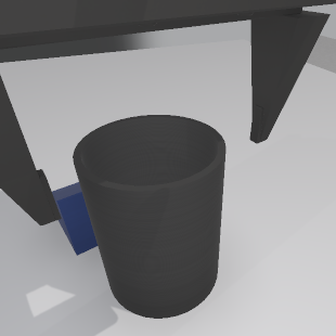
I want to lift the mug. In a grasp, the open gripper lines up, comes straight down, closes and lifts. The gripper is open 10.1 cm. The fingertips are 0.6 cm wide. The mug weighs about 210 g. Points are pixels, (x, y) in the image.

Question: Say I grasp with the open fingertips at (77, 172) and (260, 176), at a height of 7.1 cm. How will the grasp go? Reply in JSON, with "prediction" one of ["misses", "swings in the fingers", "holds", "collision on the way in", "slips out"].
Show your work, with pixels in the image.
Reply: Way in: clear.
The fingers overlap it by 2.2 cm from their tips.
Width at the pads: 7.1 cm
Once gripped, the pads press on it head-on.
Weight: about 210 g
Center of mass: (161, 216), 0.2 cm horizontally from the middle of where it's gripped
The pads can hold that.
Answer: {"prediction": "holds"}
